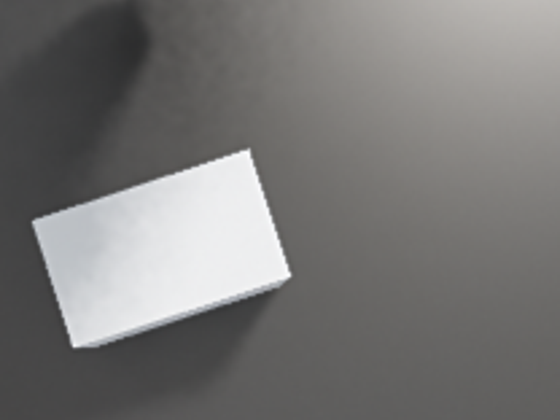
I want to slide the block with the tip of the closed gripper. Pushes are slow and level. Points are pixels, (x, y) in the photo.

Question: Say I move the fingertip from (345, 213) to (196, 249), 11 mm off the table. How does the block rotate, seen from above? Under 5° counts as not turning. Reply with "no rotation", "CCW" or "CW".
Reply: no rotation
